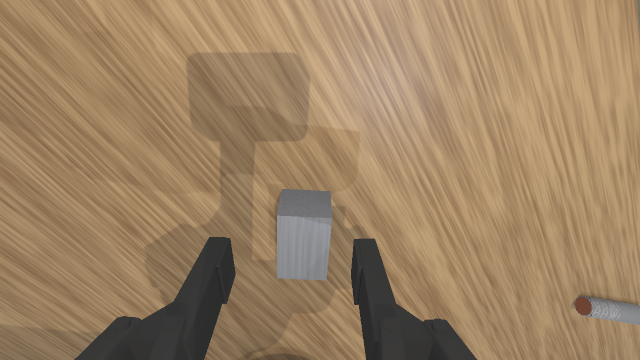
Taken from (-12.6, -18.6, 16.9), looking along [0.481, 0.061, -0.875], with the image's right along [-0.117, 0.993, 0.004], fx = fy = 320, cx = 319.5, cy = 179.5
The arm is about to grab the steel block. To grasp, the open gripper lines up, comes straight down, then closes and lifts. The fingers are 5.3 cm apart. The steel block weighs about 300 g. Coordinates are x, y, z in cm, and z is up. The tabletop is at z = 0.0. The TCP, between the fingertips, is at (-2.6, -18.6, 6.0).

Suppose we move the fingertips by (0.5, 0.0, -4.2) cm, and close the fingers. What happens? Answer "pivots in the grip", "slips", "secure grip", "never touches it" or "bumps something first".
secure grip

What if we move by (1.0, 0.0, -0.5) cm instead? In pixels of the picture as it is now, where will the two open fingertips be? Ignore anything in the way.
(236, 264) and (347, 265)
